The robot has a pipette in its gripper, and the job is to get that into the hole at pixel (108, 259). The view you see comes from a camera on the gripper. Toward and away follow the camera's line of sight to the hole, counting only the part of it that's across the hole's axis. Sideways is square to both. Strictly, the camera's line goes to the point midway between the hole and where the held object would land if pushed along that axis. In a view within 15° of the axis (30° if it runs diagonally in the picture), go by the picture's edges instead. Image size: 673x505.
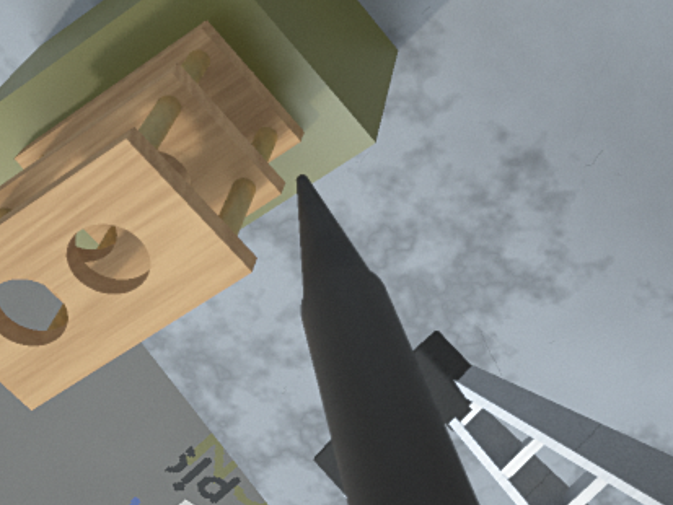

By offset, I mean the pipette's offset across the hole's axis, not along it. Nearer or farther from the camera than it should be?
nearer
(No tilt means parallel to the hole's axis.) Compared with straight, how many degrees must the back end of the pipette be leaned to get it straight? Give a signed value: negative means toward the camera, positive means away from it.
+17°
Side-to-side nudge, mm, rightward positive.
-25.0 mm
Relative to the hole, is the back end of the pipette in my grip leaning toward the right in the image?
Yes
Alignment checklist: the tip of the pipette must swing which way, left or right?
right
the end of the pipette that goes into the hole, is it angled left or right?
left
